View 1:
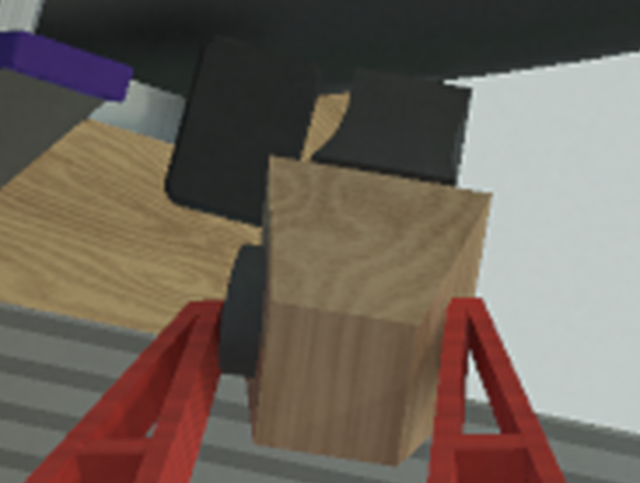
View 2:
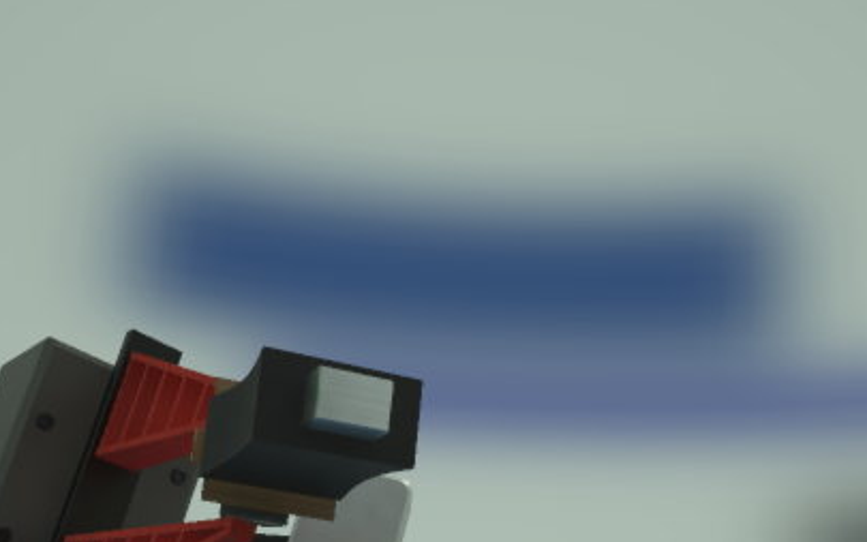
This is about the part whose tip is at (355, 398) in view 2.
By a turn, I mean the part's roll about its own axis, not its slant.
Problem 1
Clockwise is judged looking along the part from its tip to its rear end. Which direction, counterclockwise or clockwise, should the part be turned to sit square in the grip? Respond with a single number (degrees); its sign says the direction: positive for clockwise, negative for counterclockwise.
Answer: 11
